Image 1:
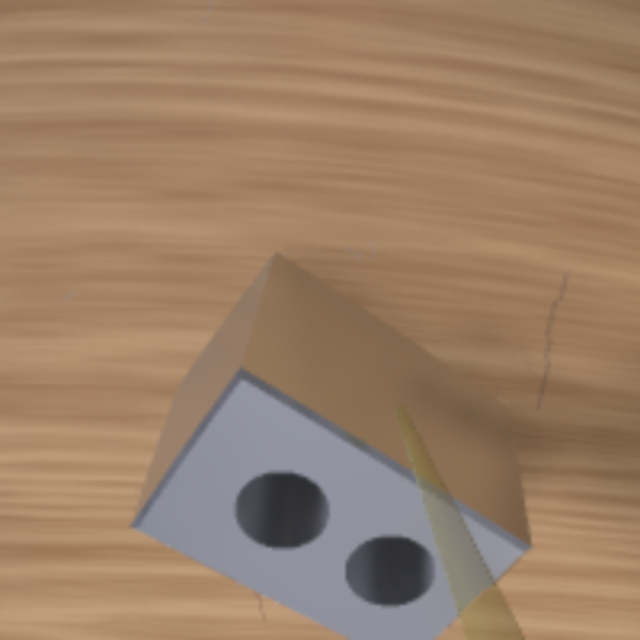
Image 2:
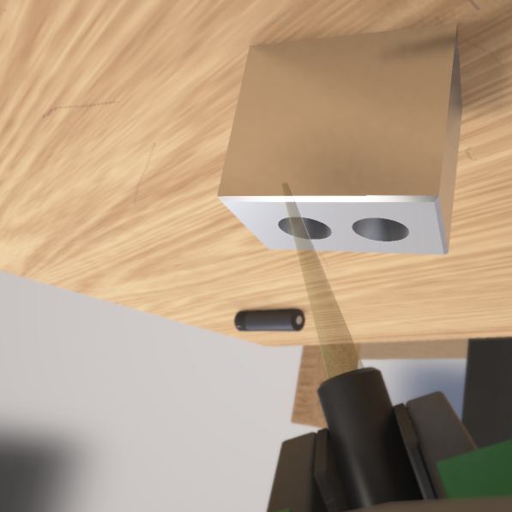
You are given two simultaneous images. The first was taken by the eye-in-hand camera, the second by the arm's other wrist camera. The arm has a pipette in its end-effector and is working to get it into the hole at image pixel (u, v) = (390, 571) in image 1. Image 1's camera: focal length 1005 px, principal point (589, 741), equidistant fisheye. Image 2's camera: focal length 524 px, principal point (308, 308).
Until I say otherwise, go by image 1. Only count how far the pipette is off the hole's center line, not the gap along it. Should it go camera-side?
No.
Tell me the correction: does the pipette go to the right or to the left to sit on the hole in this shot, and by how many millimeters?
To the left, 1.4 millimeters
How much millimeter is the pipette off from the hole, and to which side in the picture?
1.4 mm to the right
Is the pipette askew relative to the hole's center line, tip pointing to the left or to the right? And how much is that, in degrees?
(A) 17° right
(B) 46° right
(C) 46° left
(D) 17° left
D
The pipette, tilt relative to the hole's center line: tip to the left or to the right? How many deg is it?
17° left
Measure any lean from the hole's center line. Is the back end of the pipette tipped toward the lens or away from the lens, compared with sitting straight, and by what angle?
Away from the lens, 20°
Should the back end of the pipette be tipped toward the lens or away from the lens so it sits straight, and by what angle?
Toward the lens, 20°
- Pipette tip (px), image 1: (399, 408)
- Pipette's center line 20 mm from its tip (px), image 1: (446, 521)
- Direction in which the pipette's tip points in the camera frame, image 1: [-0.38, -0.88, 0.28]
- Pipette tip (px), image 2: (284, 184)
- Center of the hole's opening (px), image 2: (380, 230)
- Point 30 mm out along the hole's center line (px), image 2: (365, 346)
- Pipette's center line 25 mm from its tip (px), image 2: (317, 287)
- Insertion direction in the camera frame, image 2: [0.15, -0.96, 0.24]
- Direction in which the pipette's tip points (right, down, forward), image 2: [-0.29, -0.91, 0.29]
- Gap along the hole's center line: 0.5 mm
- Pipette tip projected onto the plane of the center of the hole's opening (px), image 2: (284, 182)
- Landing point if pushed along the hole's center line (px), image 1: (399, 406)
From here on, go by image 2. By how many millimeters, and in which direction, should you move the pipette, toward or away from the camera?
17.8 mm away from the camera
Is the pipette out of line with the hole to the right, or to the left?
left
